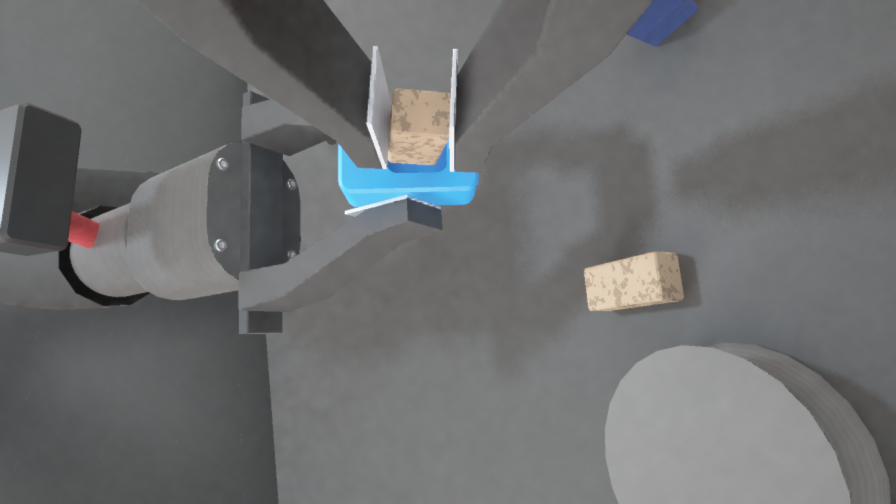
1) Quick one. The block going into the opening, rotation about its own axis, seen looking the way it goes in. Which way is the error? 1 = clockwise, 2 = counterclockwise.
1

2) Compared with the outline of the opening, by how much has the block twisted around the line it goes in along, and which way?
Clockwise, 3°.

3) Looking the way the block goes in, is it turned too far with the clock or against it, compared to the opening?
With it

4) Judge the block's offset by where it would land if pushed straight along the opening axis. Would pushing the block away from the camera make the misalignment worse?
No

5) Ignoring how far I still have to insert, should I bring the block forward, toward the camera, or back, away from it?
I should bring it back.

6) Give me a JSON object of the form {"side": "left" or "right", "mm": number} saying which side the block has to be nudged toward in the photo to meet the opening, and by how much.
{"side": "right", "mm": 1.1}

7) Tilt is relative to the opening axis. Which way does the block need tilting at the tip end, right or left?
Right

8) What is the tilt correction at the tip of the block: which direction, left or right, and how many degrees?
Right, 6°

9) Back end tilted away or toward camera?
toward

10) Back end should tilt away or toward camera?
away

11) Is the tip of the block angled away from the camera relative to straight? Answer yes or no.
yes
